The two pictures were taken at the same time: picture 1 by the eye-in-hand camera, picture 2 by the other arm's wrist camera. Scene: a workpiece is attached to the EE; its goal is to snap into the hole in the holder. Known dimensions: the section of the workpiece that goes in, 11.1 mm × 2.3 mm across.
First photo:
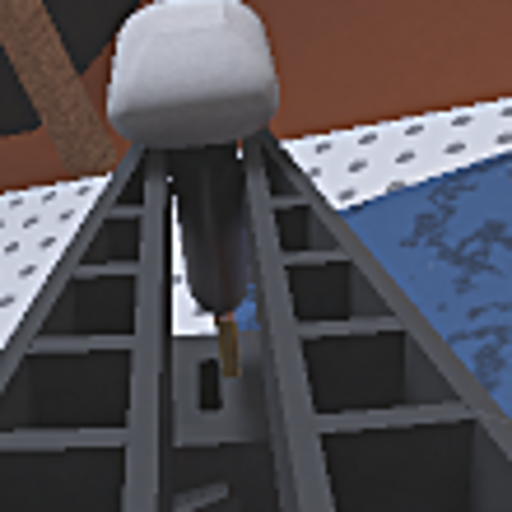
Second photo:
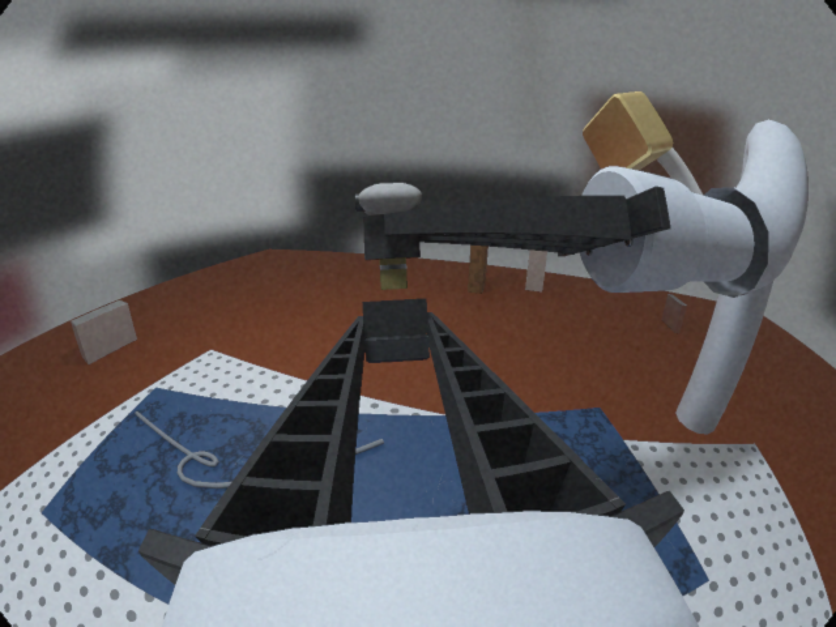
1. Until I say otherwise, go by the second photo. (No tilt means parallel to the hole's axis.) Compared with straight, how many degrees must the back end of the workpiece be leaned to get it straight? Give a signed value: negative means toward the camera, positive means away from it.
+4°
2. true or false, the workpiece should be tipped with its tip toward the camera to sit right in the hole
true
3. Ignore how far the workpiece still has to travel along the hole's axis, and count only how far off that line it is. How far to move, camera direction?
3 mm toward the camera.
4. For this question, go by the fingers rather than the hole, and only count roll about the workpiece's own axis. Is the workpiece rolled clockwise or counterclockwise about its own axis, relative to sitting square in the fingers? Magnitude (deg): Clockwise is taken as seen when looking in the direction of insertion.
0 degrees
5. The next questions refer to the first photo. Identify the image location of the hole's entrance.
[209, 384]
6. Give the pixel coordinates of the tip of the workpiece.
[230, 353]
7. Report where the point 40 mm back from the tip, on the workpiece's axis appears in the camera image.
[189, 47]
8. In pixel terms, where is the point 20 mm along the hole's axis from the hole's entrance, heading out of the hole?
[199, 245]
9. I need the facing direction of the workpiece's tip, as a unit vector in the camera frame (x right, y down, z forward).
[0.09, 0.93, 0.35]
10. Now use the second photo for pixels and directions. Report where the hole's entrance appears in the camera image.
[394, 300]
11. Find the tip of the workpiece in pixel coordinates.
[394, 289]
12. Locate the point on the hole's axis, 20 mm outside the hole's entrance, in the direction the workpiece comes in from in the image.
[391, 251]
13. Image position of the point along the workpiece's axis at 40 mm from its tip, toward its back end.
[390, 195]
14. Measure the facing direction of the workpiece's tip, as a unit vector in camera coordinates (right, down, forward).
[0.05, 0.99, 0.10]
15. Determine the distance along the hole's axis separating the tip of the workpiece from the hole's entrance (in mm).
5 mm
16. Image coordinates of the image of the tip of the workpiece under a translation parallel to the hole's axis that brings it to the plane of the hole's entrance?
[394, 300]
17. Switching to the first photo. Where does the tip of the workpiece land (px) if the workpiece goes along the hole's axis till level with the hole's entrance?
[231, 384]
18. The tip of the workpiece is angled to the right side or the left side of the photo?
It is angled to the right side.
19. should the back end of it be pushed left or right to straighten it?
right
